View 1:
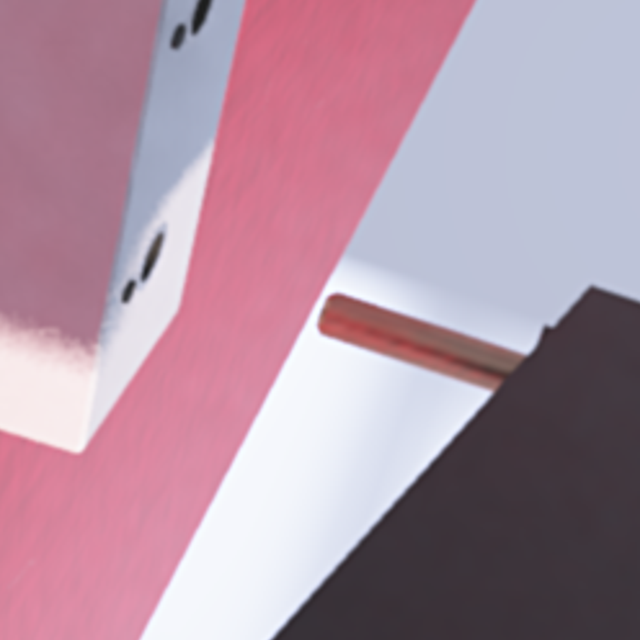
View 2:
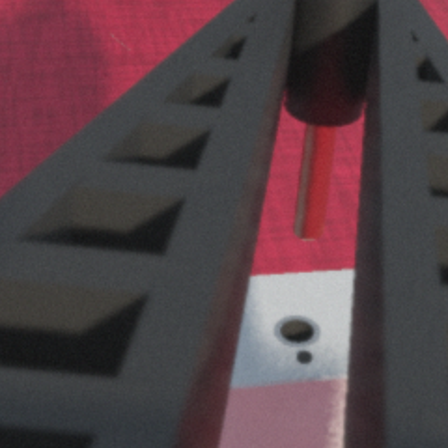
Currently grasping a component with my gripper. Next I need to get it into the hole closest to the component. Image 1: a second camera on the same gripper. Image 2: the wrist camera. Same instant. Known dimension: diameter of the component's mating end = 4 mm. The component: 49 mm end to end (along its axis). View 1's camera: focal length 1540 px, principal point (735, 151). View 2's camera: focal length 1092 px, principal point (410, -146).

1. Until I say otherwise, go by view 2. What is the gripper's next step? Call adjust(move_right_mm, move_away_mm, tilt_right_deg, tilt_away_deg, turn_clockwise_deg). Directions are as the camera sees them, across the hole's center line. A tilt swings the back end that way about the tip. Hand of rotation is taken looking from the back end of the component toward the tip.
adjust(0.2, 0.0, 0, 0, 0)
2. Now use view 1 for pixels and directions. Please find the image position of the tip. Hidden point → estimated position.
(321, 311)
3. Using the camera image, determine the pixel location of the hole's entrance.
(151, 256)
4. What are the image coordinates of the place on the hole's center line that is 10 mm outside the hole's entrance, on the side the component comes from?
(268, 295)
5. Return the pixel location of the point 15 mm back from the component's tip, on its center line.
(491, 367)
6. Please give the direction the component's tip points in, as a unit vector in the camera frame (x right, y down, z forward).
[-0.94, -0.33, -0.10]
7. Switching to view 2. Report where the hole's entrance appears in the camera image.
(297, 331)
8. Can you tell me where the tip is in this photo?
(307, 234)
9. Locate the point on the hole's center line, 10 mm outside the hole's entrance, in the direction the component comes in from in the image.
(305, 265)
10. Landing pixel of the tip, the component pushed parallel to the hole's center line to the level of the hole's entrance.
(296, 331)
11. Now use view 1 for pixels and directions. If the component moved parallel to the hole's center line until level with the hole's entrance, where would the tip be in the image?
(152, 255)
